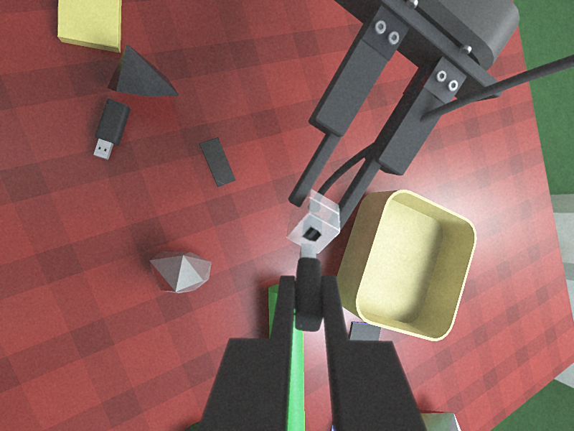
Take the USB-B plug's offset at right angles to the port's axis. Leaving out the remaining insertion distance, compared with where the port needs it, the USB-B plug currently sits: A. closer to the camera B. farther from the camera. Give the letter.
B

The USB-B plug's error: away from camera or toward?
Away from the camera.

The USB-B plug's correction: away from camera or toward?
Toward the camera.

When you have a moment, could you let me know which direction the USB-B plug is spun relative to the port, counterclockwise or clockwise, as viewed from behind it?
Counterclockwise

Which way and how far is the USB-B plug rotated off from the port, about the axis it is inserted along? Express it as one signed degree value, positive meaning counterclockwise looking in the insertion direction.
+26°

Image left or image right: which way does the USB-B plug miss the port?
Image left

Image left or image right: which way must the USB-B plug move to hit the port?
Image right

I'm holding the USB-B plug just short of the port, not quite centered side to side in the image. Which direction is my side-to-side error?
Leftward.

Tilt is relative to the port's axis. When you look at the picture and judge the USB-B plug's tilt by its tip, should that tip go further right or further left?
The tip should go further right.

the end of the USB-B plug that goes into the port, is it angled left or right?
left

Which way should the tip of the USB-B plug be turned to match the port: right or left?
Right
